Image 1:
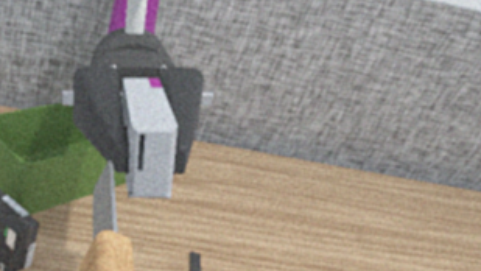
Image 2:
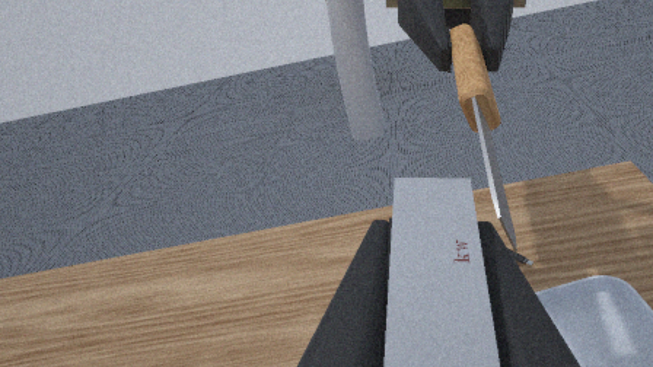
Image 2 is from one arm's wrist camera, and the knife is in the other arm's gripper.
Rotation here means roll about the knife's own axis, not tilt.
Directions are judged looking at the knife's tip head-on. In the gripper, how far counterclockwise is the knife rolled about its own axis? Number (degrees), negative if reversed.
+24
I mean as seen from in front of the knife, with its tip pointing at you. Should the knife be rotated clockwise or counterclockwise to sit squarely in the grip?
Clockwise
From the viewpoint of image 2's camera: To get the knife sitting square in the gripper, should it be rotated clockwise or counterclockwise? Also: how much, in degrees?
Clockwise, 24°
